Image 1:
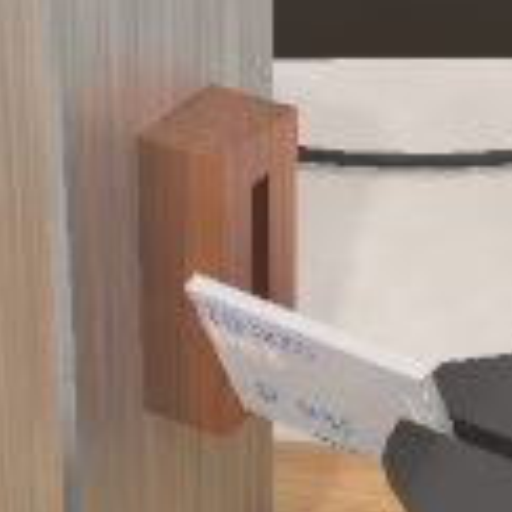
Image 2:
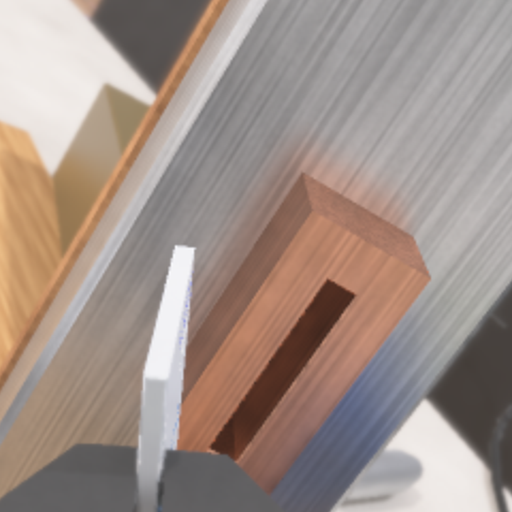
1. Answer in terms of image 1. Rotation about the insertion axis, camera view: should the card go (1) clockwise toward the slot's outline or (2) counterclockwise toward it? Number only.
1
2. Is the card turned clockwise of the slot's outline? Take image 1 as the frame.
No.
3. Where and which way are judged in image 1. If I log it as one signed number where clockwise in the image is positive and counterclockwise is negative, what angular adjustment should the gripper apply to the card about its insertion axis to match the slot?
26°
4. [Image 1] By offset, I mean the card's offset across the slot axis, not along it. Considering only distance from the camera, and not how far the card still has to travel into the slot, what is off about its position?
It is too close to the camera
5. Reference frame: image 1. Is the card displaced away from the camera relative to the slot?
No
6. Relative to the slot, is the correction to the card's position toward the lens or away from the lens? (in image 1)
Away from the lens
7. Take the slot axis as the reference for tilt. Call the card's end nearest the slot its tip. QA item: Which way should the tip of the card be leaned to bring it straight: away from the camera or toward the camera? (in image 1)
The tip should be leaned 5° toward the camera.
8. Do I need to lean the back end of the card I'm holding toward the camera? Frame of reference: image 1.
No.
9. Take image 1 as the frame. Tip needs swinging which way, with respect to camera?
Toward the camera.
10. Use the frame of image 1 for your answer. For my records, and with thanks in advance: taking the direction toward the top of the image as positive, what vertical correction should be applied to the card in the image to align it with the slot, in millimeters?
+9.0 mm
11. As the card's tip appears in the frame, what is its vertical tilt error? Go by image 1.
Tip tilted up
